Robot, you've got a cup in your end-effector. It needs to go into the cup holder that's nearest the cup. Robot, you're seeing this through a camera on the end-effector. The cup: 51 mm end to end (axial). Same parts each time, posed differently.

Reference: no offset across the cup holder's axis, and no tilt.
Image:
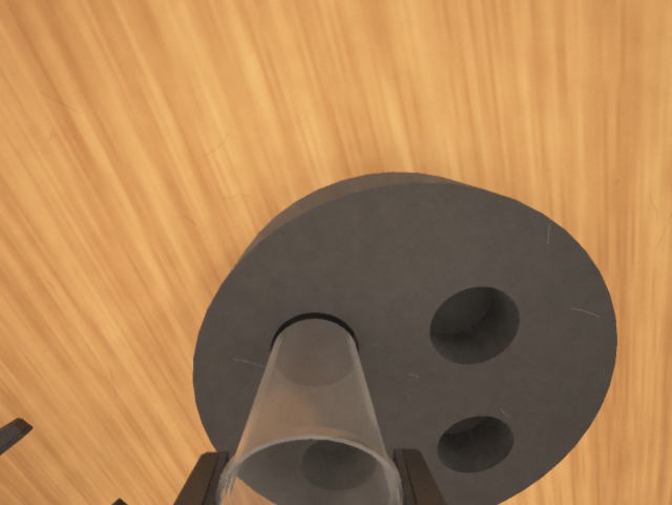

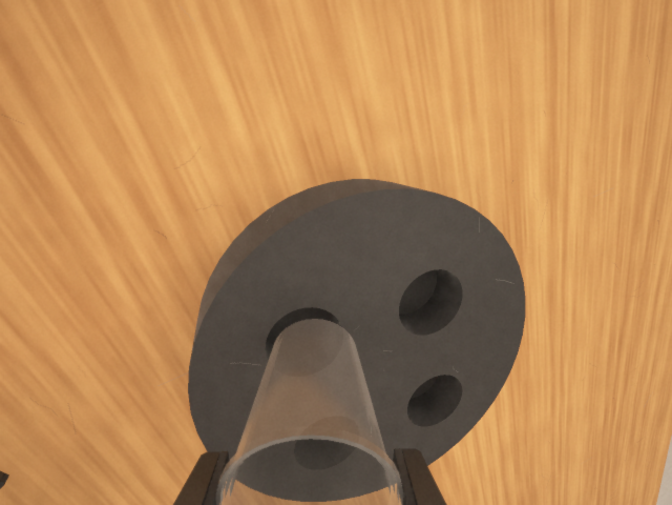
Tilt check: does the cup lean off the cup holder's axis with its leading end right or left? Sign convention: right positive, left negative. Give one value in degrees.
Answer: 15
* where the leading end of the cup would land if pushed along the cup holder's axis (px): (305, 333)
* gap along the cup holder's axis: 15.5 mm

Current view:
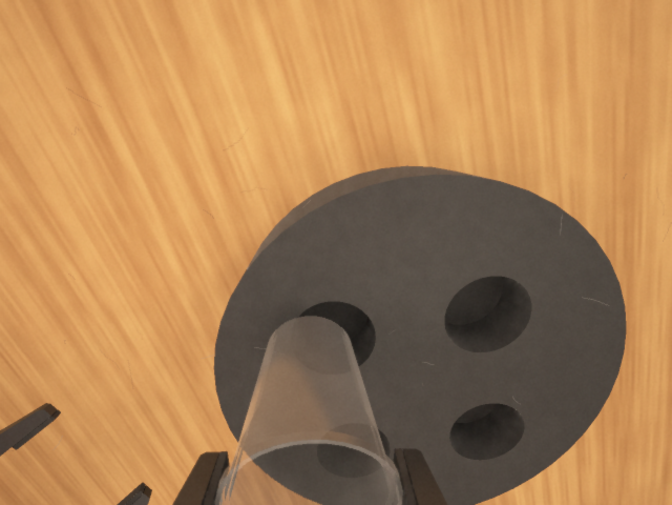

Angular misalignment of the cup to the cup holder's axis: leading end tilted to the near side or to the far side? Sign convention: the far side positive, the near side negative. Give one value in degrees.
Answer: -2

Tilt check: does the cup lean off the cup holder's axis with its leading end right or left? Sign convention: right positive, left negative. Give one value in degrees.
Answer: -2
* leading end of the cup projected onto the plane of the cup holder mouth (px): (310, 341)
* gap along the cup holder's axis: 7.0 mm

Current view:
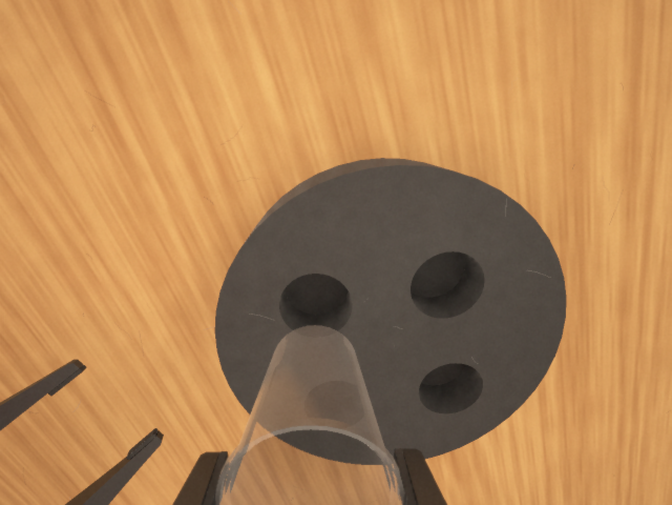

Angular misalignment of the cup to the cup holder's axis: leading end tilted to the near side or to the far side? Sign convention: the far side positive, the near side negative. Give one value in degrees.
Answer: 6

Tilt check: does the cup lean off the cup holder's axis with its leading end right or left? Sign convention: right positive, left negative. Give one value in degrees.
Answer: 0
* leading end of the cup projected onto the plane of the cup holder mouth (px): (316, 318)
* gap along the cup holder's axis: 31.0 mm

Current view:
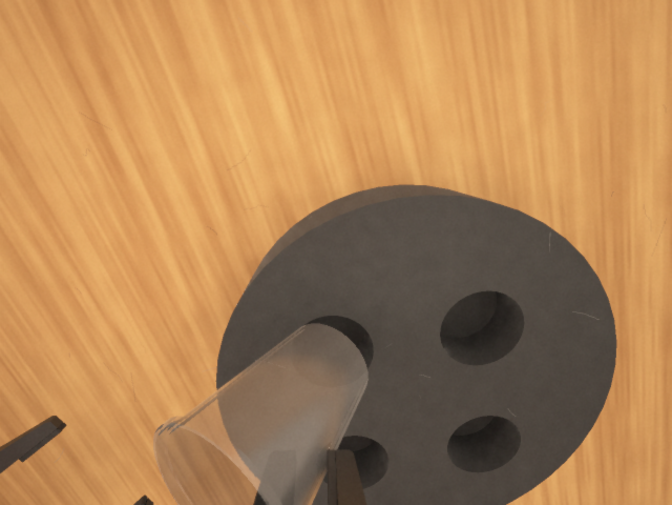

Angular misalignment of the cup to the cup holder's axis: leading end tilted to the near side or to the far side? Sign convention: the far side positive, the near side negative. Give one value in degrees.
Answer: -2

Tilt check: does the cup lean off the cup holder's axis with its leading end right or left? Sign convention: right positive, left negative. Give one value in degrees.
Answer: 30
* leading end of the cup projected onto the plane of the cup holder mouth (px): (326, 340)
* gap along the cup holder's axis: 14.0 mm

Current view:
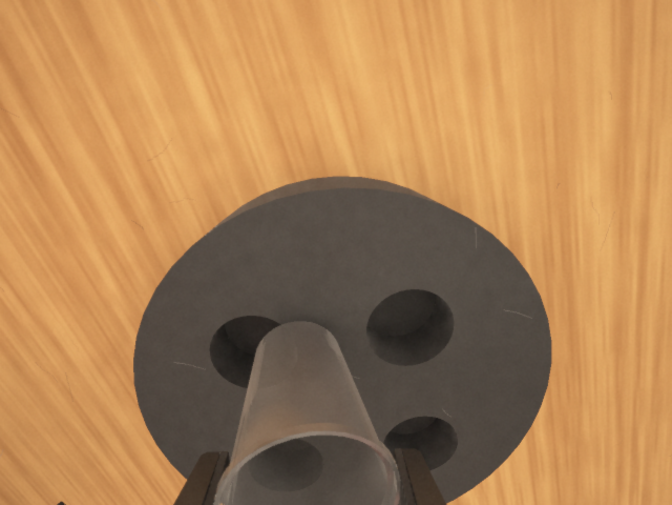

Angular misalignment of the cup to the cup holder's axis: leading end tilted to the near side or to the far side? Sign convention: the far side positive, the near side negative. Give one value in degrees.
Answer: 2

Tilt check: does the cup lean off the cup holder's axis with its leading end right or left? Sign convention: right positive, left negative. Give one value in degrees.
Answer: -6
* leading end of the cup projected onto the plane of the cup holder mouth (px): (298, 351)
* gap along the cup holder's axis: 4.6 mm
